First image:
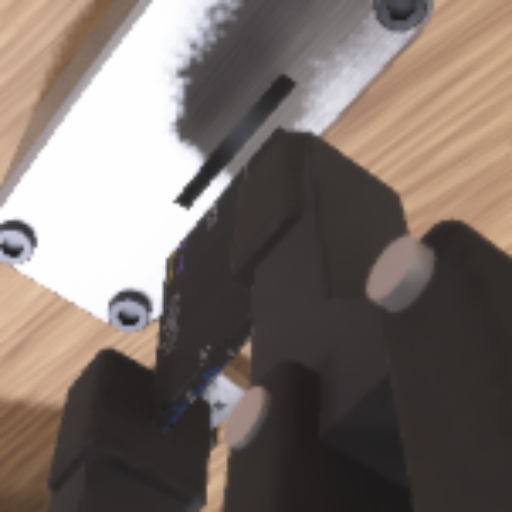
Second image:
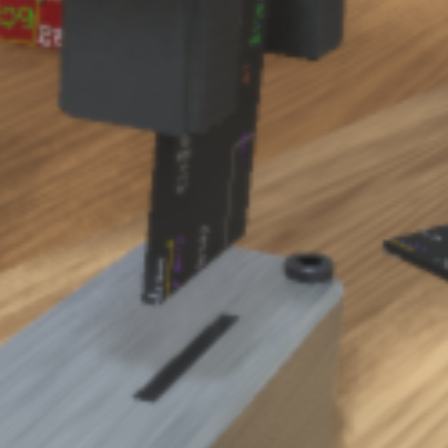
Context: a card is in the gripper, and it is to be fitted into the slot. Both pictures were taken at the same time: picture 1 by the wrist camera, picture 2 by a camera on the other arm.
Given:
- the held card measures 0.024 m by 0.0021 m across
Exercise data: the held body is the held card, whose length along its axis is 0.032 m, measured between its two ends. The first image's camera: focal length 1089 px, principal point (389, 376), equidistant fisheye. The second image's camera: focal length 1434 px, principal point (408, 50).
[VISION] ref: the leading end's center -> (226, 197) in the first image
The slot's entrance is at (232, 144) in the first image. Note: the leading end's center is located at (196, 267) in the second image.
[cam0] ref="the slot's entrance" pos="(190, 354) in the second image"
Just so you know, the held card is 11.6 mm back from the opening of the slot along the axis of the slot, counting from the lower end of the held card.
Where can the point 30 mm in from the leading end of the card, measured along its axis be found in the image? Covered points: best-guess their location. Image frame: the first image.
(222, 346)
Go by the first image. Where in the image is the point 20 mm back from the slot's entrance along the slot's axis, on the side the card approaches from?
(225, 221)
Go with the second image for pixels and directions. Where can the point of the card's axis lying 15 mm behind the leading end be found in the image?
(208, 142)
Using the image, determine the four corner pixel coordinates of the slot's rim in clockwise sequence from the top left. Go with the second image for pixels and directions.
(131, 398), (221, 312), (241, 317), (153, 403)
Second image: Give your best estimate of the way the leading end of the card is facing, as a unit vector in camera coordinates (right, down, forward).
[-0.12, 0.96, 0.23]
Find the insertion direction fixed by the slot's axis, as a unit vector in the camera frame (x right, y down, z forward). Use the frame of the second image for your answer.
[-0.09, 0.97, 0.24]
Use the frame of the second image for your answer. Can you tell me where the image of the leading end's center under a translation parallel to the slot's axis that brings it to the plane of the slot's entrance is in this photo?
(190, 360)
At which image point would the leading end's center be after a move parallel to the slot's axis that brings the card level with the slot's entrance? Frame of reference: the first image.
(230, 154)
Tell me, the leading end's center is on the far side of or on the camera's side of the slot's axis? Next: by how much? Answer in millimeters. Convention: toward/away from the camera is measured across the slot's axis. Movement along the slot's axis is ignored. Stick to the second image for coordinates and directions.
Camera's side, 2 mm
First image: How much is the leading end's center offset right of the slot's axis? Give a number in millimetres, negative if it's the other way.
0
